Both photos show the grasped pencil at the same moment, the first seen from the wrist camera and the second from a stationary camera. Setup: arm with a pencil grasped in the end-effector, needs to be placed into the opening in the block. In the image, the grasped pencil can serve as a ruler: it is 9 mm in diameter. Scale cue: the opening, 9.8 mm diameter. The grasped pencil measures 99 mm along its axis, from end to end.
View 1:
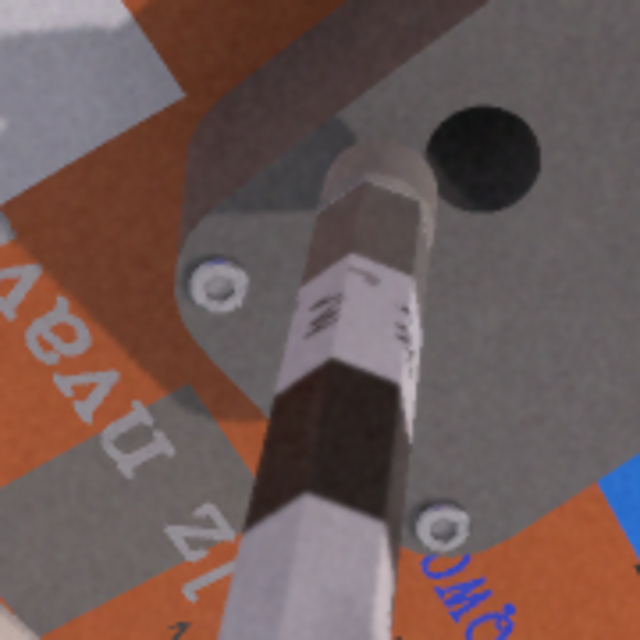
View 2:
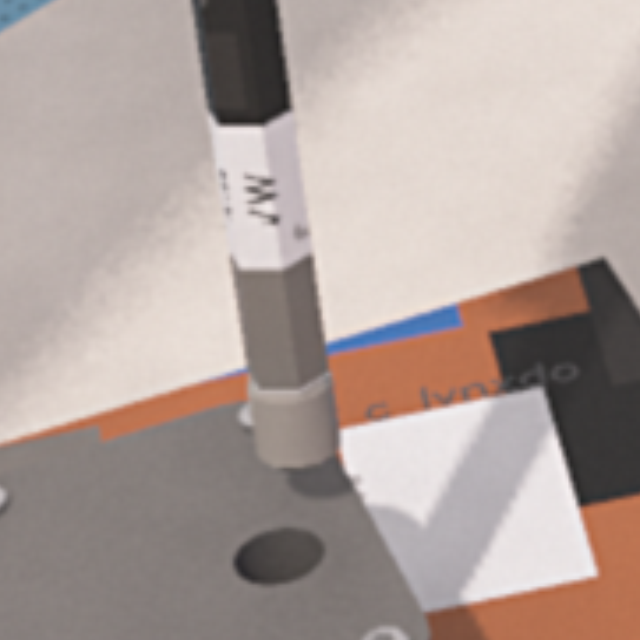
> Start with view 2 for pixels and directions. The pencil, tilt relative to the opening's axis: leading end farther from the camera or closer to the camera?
closer

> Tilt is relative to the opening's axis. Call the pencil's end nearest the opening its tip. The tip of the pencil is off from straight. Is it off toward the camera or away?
toward

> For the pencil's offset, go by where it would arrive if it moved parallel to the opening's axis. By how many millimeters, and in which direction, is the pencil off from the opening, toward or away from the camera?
8 mm away from the camera

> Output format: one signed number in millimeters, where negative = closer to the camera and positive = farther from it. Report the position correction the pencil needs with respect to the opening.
-8

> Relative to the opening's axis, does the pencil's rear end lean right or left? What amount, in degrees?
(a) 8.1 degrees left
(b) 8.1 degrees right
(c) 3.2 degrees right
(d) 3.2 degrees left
c

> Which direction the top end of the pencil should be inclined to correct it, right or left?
It should be inclined to the left.
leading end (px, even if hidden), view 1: [381, 187]
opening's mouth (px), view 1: [483, 160]
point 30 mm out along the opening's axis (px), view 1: [526, 306]
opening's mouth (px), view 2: [278, 556]
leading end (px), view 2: [300, 454]
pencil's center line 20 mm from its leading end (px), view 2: [276, 288]
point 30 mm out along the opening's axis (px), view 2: [228, 325]
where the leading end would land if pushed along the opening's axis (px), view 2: [311, 505]
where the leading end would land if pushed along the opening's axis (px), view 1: [376, 158]
